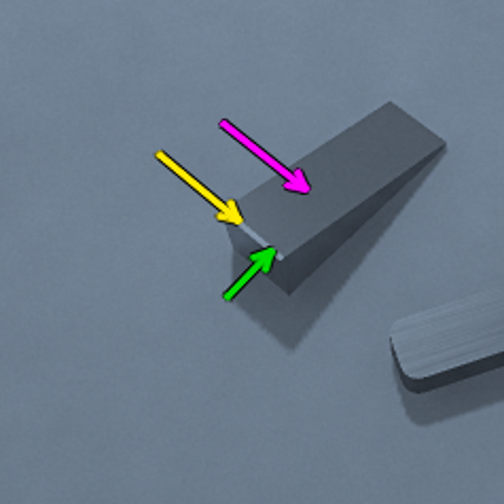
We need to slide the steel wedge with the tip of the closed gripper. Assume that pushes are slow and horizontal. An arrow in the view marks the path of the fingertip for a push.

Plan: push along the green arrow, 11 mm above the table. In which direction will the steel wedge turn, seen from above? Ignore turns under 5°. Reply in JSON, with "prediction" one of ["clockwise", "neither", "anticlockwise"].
{"prediction": "neither"}
